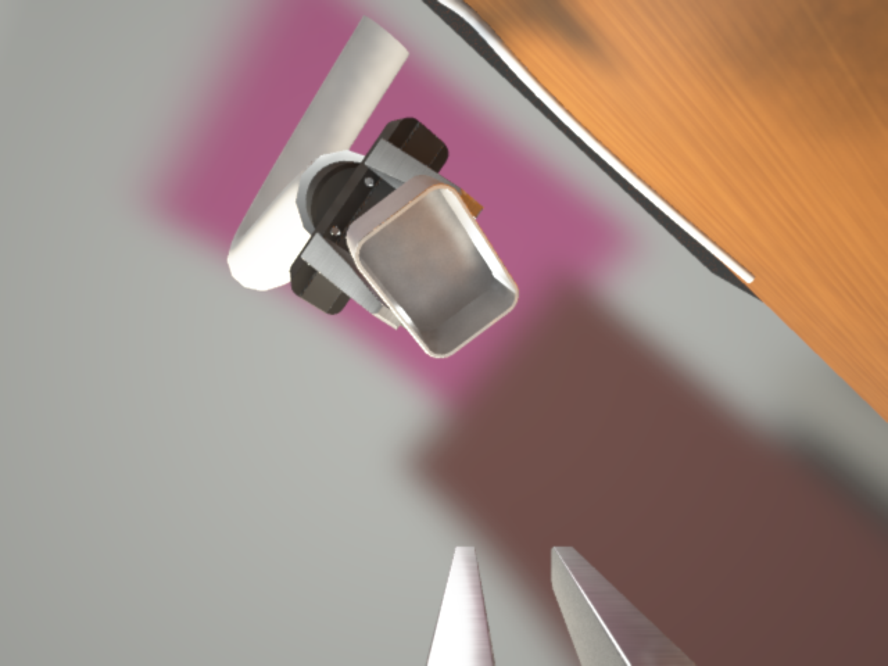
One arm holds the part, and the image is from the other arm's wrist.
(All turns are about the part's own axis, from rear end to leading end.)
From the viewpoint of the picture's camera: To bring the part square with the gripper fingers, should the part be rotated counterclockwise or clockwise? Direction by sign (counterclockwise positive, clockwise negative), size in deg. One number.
17.1

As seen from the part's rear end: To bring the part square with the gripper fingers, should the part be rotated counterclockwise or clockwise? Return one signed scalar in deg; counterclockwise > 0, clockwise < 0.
-17.1
